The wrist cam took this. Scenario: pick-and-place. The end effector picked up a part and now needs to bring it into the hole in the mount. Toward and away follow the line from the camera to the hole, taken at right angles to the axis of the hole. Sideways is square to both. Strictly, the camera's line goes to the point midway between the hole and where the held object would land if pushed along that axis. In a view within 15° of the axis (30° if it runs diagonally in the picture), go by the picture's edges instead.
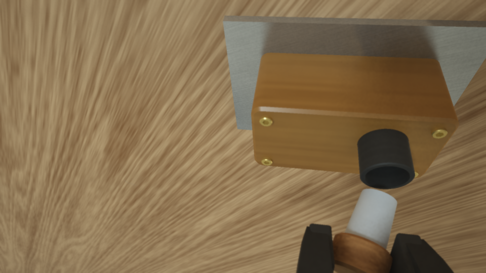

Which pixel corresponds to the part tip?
[378, 197]

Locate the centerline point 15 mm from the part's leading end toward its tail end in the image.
[365, 238]

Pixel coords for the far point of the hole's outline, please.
[387, 187]

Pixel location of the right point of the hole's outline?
[410, 176]

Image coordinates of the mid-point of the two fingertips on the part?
[358, 247]

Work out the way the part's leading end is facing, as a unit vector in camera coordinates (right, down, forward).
[0.45, -0.80, 0.39]

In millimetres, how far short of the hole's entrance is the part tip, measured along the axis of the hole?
3.6 mm

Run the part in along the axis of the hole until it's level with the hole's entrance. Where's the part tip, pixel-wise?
[377, 188]

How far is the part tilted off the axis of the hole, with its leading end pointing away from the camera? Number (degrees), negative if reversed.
-2

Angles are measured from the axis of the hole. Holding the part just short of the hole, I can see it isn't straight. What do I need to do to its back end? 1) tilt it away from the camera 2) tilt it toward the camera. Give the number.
2

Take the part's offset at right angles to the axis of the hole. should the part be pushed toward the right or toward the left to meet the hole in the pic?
toward the right

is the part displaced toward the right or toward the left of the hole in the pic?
toward the left

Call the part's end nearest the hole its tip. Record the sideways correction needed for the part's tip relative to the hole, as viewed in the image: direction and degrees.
Left, 21°

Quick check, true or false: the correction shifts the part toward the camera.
True

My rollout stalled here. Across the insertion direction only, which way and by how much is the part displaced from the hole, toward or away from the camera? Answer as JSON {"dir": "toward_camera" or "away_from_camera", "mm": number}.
{"dir": "away_from_camera", "mm": 7.0}
